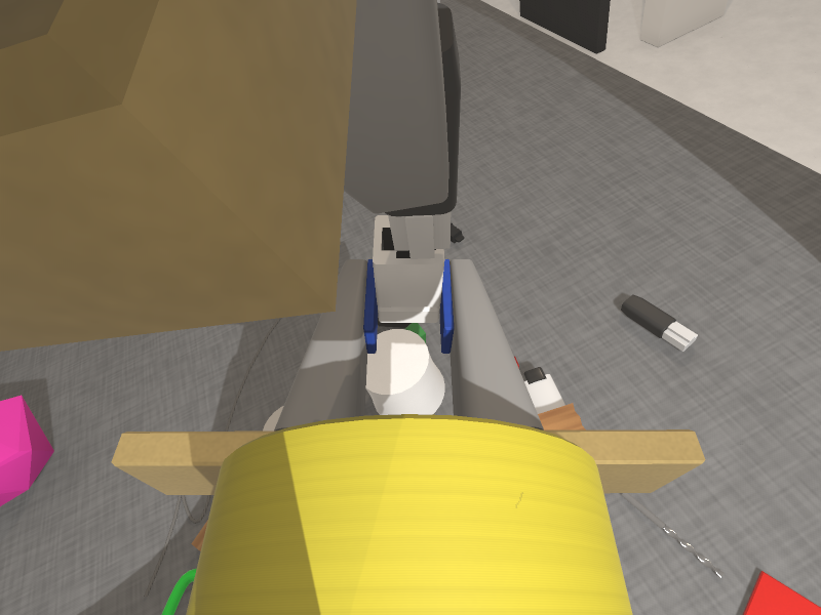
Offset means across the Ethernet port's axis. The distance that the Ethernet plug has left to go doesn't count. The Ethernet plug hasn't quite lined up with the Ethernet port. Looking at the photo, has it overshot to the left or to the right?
It has overshot to the right.
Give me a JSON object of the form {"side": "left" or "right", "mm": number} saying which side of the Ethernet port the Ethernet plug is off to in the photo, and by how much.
{"side": "right", "mm": 2.9}
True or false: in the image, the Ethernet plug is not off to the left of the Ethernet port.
True
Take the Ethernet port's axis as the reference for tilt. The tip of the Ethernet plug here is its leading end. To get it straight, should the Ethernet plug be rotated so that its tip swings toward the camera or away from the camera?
Toward the camera
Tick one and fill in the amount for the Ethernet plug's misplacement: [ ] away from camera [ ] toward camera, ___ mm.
Toward camera, 2.3 mm
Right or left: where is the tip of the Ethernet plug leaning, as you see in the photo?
right
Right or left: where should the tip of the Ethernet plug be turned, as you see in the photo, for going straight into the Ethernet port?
left
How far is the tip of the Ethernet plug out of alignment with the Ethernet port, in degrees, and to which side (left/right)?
4 degrees, right
